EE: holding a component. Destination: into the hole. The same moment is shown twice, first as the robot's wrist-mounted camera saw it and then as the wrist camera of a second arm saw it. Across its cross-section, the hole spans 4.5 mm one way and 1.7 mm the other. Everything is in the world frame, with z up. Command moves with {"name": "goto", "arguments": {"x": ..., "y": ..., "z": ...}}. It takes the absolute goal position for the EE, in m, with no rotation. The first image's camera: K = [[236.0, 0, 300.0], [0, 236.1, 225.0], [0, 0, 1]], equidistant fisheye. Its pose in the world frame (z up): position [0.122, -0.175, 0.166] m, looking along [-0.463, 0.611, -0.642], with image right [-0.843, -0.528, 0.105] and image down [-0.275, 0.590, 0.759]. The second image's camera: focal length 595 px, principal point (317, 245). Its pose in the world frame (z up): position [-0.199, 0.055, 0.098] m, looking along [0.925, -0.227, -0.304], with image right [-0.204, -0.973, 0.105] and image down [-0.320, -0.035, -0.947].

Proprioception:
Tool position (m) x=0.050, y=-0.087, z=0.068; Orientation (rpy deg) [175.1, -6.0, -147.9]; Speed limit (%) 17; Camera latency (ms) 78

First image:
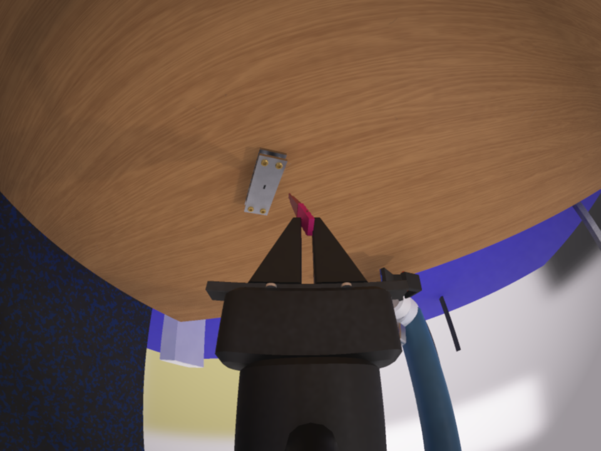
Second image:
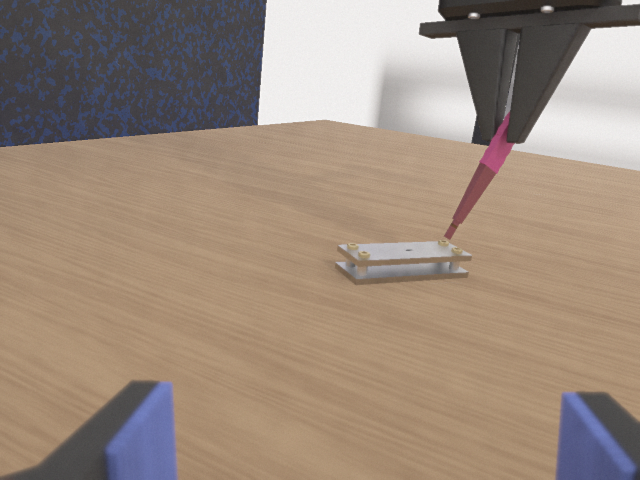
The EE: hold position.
{"name": "goto", "arguments": {"x": 0.050, "y": -0.087, "z": 0.068}}
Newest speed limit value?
17%
